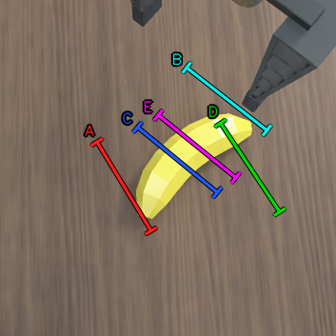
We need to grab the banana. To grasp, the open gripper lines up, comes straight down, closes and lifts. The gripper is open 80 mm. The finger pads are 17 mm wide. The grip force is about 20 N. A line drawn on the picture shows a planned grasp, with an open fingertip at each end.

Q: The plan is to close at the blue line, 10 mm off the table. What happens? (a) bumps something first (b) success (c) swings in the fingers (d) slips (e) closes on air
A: b
